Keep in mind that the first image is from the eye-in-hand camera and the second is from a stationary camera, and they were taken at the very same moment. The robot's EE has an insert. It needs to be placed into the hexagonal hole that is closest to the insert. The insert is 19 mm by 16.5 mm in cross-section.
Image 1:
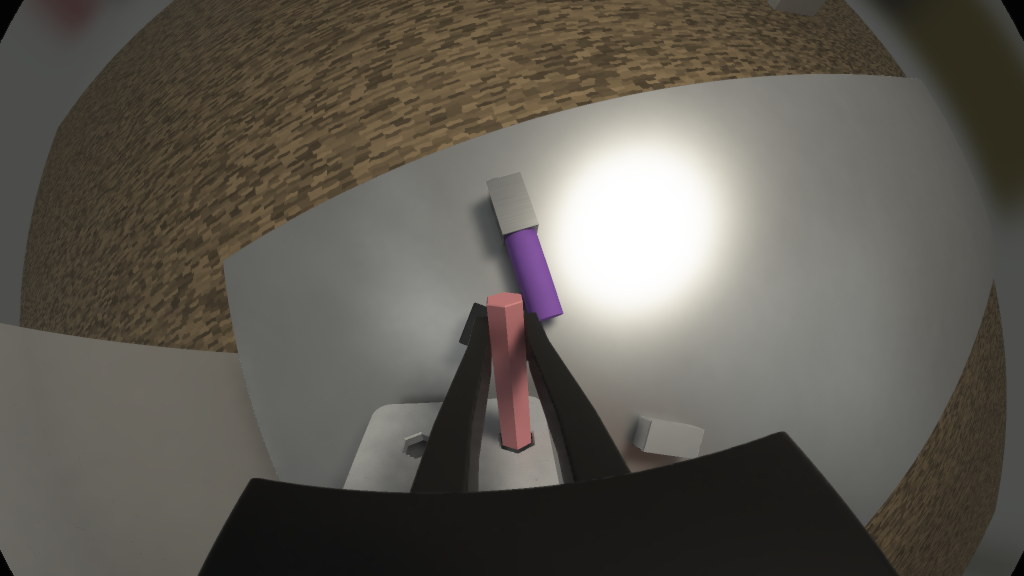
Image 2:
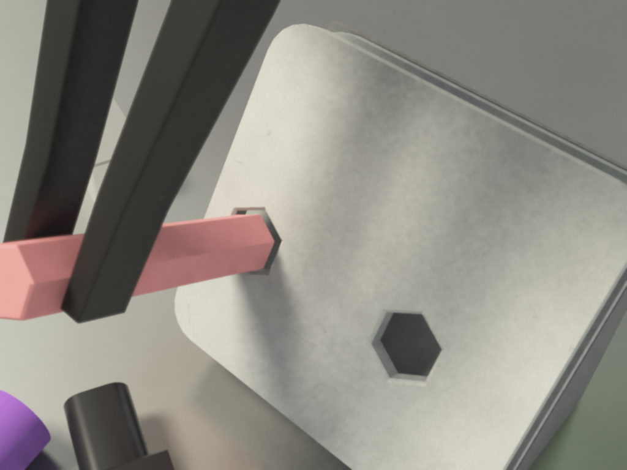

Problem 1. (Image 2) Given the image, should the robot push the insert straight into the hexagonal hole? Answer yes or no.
Yes. It's lined up and straight, so push it straight in.
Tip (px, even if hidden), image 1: [516, 439]
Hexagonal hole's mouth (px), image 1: [516, 439]
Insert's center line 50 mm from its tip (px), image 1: [510, 369]
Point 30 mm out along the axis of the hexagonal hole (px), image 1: [512, 400]
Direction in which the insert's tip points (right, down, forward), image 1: [0.07, 0.93, 0.36]
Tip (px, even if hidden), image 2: [250, 241]
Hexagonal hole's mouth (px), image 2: [251, 241]
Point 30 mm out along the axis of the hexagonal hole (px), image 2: [186, 252]
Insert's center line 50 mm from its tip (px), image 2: [132, 260]
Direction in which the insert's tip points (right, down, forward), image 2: [0.54, -0.10, 0.83]
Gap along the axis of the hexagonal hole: 0.2 mm
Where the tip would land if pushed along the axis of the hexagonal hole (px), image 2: [251, 241]
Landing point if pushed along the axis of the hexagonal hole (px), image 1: [516, 439]
